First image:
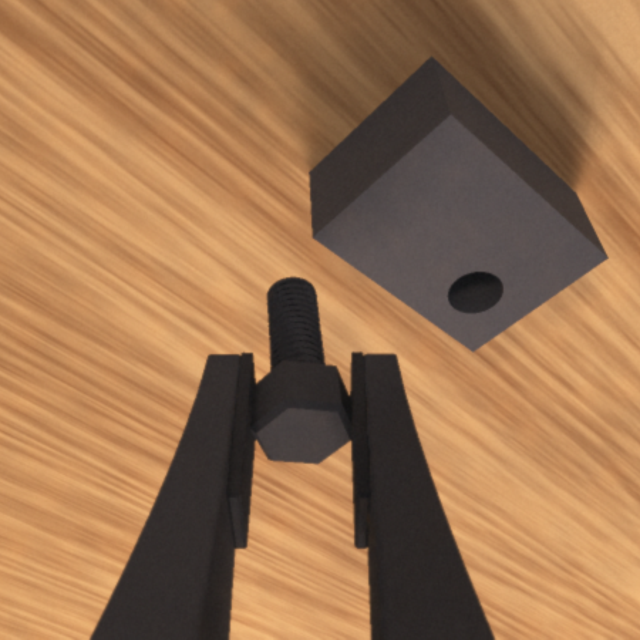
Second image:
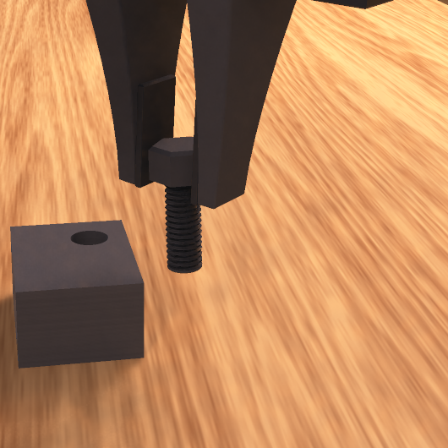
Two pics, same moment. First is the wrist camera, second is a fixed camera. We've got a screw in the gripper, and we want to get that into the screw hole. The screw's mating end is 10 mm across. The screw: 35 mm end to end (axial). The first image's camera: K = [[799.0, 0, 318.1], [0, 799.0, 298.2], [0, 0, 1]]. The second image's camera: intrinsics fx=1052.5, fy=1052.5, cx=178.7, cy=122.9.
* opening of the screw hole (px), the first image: [475, 293]
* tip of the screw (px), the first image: [291, 294]
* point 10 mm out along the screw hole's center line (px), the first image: [485, 327]
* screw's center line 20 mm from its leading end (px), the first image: [298, 369]
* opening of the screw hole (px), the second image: [89, 237]
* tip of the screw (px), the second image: [184, 266]
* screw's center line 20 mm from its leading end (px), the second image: [182, 198]
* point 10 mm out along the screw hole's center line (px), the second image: [88, 206]
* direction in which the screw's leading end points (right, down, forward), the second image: [0.03, 0.97, 0.26]
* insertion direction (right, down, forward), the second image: [-0.01, 0.96, 0.28]
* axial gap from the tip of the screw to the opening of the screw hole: 1.3 mm
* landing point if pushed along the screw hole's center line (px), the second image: [184, 271]
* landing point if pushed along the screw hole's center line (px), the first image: [291, 290]
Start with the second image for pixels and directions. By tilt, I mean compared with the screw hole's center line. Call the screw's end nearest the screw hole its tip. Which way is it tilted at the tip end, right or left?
right
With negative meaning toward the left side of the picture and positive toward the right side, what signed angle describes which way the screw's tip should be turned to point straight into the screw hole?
-2°
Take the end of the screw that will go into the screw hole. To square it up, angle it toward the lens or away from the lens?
Away from the lens
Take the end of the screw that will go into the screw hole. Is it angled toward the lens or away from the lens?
Toward the lens
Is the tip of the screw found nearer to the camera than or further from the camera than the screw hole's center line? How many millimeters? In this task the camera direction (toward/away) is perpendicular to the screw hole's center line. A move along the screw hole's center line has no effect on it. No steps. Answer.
nearer, 24.7 mm
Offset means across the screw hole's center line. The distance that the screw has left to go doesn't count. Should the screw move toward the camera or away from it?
away
